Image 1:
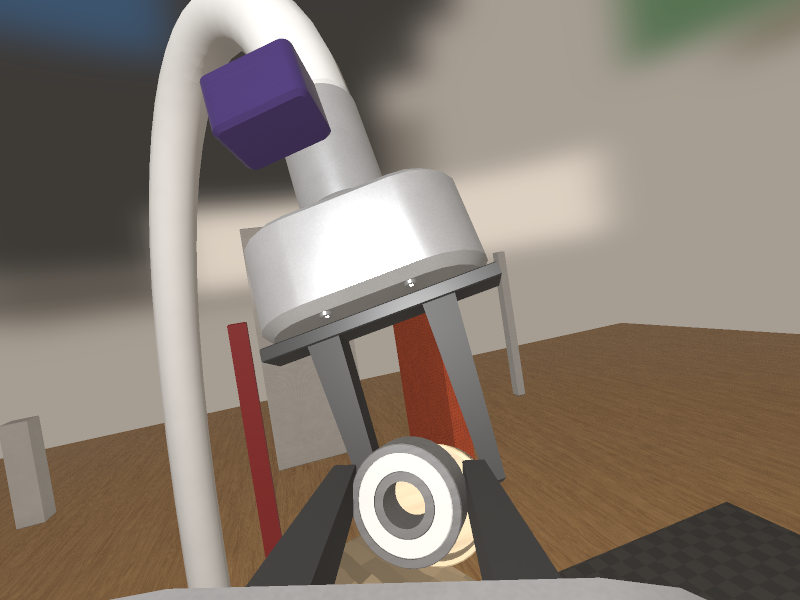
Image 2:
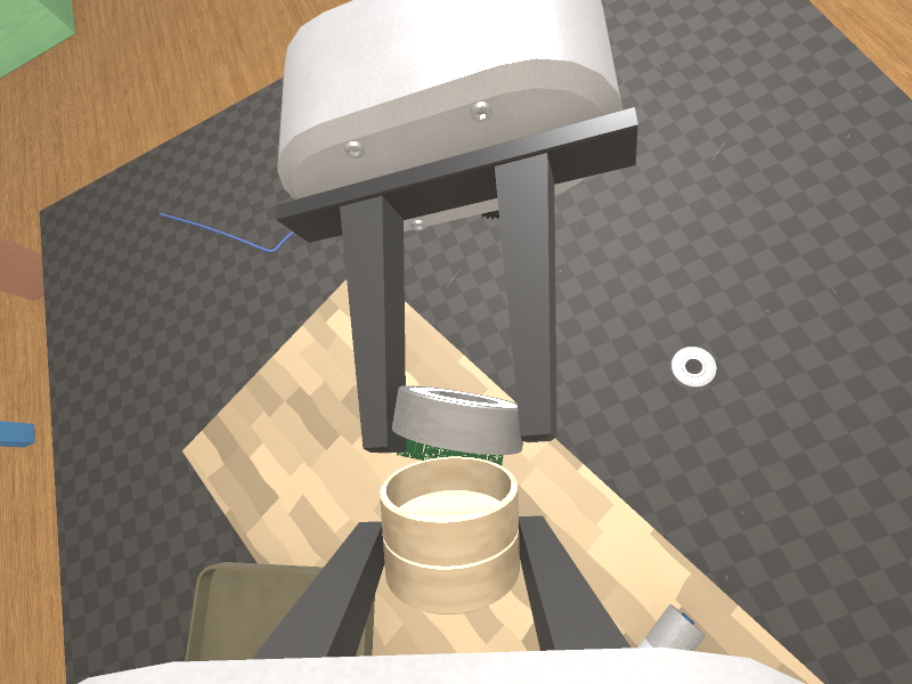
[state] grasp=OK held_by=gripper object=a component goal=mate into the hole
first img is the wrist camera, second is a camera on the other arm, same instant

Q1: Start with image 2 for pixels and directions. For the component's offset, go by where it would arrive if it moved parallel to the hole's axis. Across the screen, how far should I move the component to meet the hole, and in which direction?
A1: 3 mm to the left
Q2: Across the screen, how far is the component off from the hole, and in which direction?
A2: 3 mm to the right
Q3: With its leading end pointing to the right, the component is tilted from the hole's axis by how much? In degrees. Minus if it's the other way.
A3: -12
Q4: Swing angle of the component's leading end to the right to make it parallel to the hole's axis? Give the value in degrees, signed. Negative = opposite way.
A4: 12
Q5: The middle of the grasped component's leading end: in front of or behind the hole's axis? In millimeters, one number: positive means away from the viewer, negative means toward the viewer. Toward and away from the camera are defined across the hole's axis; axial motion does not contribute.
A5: -5
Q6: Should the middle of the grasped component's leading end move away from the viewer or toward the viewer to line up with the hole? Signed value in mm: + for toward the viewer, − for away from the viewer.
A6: -5
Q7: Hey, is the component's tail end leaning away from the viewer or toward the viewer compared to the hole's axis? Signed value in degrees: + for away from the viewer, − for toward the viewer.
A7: 10
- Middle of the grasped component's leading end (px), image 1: (414, 492)
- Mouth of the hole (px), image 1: (435, 502)
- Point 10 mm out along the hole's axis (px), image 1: (431, 506)
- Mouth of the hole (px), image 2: (448, 483)
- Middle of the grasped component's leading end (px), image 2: (457, 437)
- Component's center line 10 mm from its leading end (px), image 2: (463, 397)
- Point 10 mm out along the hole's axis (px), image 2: (447, 447)
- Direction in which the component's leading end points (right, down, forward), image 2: [-0.16, 0.99, -0.04]
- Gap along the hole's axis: 15 mm
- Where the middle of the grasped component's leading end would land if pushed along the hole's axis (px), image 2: (459, 492)
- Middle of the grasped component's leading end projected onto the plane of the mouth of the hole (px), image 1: (422, 488)
